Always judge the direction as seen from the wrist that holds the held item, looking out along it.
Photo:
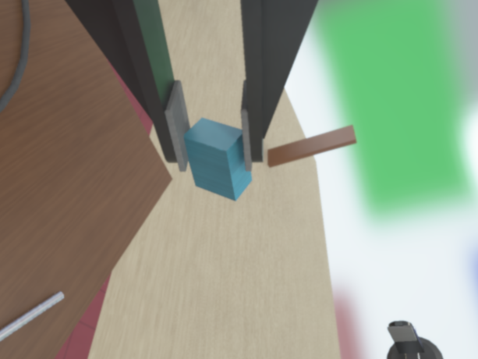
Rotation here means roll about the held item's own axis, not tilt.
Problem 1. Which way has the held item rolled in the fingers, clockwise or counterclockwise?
clockwise
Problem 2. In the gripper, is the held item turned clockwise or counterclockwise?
clockwise
